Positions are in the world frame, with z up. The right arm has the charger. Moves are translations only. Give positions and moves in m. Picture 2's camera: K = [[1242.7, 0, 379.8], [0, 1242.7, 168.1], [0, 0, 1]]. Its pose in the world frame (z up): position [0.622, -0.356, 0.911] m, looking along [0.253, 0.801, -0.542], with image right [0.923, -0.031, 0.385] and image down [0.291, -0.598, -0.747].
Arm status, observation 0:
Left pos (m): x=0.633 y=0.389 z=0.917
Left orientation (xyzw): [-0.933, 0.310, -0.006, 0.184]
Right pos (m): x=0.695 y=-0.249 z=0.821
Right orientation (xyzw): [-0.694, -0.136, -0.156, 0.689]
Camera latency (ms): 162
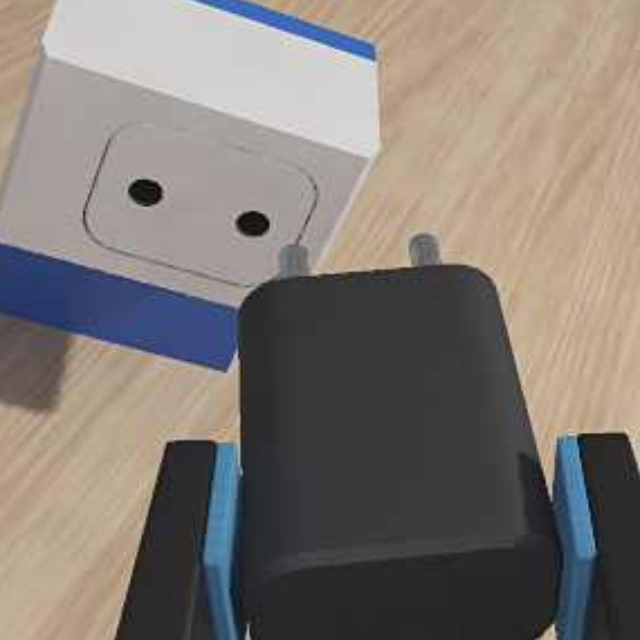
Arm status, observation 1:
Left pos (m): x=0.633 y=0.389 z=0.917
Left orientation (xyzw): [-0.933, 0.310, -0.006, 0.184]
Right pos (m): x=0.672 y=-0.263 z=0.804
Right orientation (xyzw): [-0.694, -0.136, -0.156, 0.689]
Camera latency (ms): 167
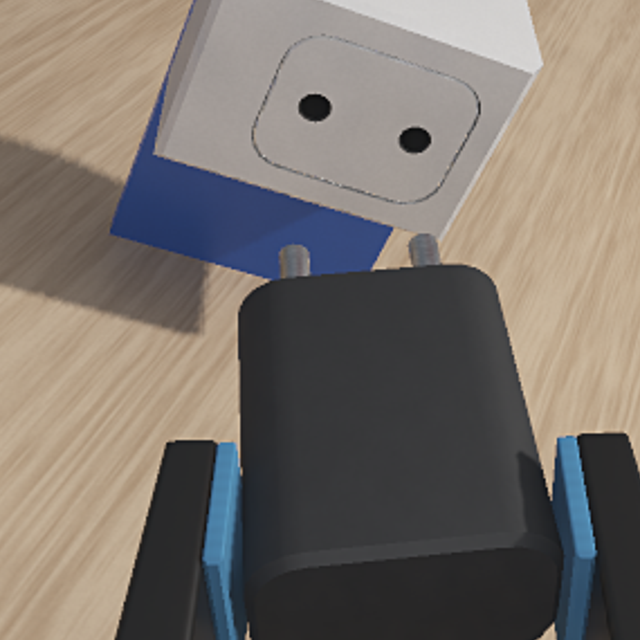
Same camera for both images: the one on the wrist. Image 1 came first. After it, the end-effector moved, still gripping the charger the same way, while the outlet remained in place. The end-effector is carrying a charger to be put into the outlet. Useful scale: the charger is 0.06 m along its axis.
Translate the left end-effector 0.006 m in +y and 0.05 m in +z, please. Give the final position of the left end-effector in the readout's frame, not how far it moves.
x=0.633 y=0.395 z=0.967
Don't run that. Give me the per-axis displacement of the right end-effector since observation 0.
x=-0.023 y=-0.014 z=-0.017
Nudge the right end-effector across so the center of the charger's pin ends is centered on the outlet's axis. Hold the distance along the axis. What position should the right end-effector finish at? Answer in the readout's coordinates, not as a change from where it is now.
x=0.676 y=-0.263 z=0.799
